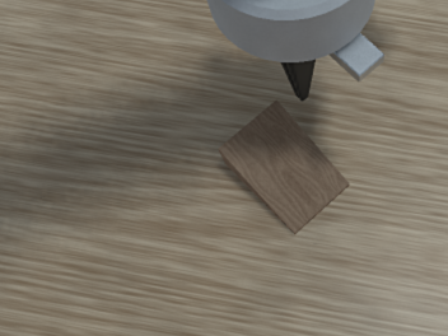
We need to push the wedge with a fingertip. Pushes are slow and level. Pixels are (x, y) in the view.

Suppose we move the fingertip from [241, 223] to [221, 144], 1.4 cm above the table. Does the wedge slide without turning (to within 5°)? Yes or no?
No
